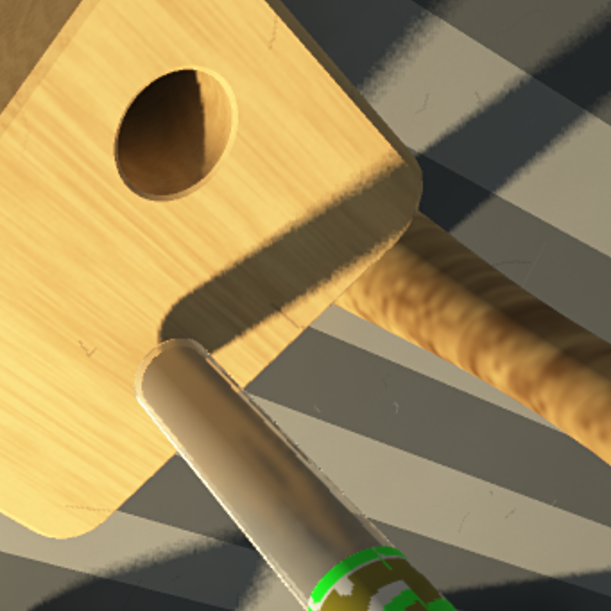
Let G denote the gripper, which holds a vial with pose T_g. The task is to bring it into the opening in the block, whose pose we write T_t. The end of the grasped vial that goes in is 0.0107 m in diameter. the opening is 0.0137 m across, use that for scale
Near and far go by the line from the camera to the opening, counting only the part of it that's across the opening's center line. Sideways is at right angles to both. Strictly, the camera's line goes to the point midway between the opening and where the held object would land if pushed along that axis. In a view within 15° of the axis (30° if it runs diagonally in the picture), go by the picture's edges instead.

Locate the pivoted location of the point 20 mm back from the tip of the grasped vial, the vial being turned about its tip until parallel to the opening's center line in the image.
[215, 456]

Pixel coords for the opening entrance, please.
[175, 136]

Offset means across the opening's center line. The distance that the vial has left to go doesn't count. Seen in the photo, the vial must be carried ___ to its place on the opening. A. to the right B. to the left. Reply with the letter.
A

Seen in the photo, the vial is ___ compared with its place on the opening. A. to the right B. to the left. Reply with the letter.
B

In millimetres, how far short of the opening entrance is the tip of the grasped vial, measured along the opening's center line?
4.7 mm

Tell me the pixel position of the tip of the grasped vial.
[167, 371]

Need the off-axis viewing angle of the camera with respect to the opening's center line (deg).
27

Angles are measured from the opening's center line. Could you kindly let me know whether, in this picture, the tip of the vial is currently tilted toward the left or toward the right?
The tip is tilted toward the left.

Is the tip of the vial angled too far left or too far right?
Too far left

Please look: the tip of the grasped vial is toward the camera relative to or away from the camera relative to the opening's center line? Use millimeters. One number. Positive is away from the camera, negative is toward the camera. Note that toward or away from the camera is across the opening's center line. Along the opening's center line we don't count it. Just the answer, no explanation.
23.3

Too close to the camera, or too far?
Too far.

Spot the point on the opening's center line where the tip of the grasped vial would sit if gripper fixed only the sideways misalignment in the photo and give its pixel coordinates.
[188, 151]

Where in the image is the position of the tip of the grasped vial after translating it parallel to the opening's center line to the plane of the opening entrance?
[157, 354]

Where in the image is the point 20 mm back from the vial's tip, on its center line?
[239, 453]

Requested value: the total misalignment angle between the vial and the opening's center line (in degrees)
9
